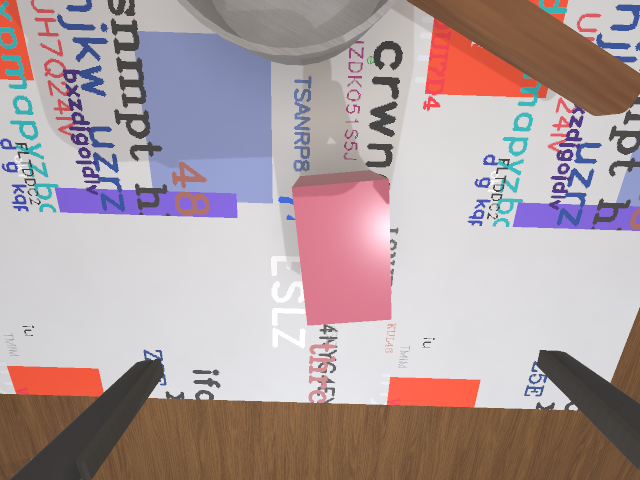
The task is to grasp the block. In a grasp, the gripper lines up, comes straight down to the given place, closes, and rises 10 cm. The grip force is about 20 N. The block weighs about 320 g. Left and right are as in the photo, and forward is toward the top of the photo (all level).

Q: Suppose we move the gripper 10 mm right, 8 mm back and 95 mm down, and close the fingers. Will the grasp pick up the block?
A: No.
